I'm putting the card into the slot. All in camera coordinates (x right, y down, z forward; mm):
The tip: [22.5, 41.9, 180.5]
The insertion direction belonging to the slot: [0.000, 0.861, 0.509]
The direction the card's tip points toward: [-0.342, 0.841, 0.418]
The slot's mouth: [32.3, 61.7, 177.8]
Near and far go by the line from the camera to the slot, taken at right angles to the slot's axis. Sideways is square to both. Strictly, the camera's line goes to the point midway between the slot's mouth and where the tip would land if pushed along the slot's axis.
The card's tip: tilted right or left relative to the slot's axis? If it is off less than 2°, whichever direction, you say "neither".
left
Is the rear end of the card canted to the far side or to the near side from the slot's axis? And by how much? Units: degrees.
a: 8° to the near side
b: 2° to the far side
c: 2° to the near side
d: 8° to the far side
d
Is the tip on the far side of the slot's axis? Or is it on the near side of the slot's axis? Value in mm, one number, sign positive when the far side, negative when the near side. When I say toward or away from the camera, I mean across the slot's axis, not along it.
+10.1
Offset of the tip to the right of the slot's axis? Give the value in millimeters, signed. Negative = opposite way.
-12.2
